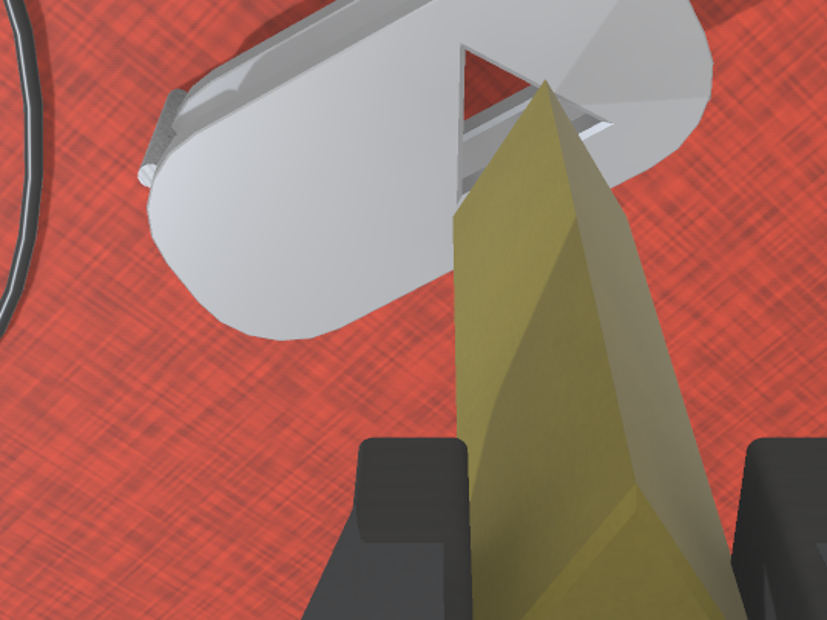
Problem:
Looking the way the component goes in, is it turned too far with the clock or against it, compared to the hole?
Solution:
With it
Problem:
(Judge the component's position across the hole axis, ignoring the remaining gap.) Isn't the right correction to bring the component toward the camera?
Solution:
No
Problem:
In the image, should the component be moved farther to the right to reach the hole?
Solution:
No
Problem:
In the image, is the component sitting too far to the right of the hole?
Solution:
Yes
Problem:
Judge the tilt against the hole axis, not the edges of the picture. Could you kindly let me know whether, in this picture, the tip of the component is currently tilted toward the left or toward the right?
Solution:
The tip is tilted toward the right.
